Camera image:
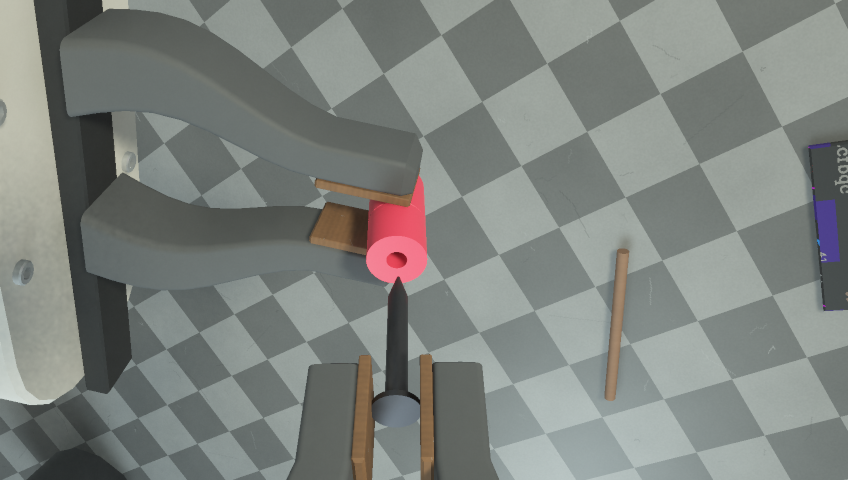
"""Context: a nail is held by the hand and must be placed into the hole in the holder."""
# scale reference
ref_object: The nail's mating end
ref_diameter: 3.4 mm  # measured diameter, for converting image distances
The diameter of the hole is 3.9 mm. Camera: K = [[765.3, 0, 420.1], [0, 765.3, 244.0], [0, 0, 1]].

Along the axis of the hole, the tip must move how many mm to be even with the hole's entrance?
7.5 mm
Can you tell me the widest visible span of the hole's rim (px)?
21 px
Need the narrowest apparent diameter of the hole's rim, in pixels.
16 px
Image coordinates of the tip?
(398, 277)
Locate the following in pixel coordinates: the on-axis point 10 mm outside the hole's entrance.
(396, 296)
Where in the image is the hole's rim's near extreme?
(396, 251)
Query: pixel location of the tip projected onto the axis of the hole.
(396, 287)
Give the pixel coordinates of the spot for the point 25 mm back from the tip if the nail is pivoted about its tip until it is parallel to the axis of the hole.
(398, 385)
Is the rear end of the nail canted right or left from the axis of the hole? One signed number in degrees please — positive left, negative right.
1
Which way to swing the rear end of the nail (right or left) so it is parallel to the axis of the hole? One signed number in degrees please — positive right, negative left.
1
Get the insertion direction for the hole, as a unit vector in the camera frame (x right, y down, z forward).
[-0.02, -0.61, 0.79]
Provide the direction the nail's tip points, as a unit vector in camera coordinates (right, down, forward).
[-0.01, -0.64, 0.77]
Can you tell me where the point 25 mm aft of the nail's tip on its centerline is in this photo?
(396, 390)
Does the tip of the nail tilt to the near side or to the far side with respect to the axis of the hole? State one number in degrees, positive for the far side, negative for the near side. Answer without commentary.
-2
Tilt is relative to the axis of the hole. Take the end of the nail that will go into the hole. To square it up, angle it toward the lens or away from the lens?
Away from the lens
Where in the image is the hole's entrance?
(396, 260)
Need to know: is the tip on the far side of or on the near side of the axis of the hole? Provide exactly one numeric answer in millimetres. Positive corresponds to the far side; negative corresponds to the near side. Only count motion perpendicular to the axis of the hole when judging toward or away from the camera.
-2.2
